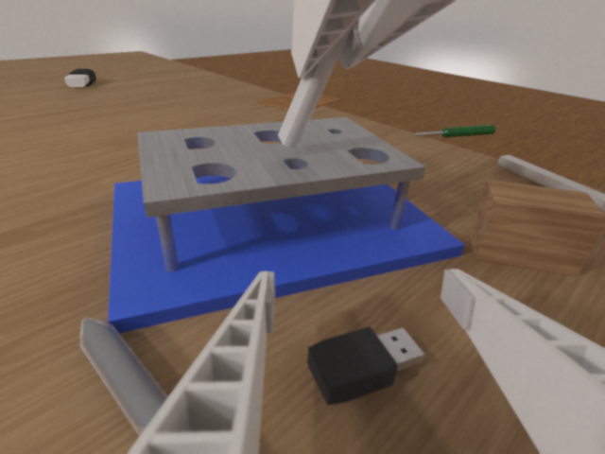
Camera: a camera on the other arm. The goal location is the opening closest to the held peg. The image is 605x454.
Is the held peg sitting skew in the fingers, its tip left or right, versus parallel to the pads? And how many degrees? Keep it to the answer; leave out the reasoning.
26° left

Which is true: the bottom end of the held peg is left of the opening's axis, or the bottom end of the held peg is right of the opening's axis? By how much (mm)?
3.7 mm left

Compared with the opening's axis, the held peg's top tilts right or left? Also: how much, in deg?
21° right

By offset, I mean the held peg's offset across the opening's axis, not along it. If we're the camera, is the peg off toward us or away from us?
away from us

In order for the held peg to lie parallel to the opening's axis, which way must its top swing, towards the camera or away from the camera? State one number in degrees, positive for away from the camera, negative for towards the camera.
4

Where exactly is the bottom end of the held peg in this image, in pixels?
(286, 142)

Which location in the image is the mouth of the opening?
(294, 163)

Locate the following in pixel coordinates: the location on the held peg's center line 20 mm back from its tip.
(304, 100)

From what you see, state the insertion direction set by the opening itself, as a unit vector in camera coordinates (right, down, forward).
[-0.04, 0.84, 0.54]

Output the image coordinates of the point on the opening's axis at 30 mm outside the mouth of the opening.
(296, 90)

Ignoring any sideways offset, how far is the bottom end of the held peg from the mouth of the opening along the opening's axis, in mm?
5.4 mm

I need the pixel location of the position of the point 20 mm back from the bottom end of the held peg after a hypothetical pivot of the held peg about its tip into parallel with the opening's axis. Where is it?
(287, 95)

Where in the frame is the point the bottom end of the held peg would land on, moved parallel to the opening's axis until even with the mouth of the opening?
(286, 153)
